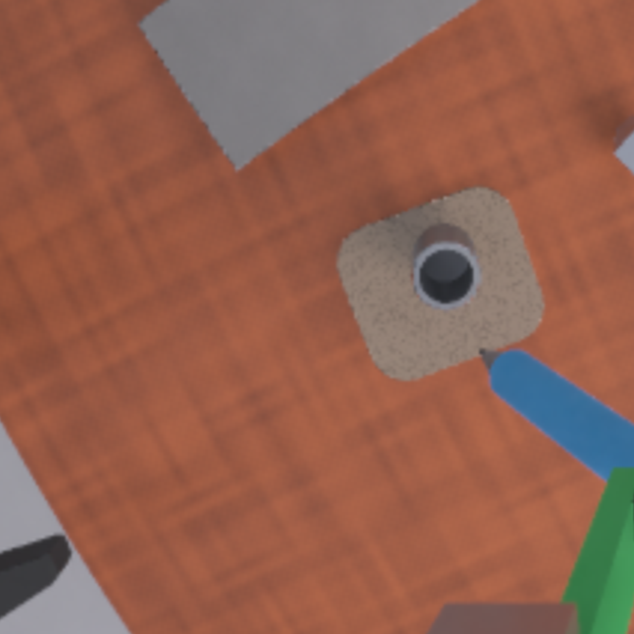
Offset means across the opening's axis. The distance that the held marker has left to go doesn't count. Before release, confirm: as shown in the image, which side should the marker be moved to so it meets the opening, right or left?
Left
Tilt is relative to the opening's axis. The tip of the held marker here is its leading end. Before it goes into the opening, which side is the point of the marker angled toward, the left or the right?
It's angled toward the left.
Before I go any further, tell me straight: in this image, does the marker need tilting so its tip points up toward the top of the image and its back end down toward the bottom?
No
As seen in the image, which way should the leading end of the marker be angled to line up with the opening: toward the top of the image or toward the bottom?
bottom
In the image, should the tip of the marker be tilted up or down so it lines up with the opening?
down
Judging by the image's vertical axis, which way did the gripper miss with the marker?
Down
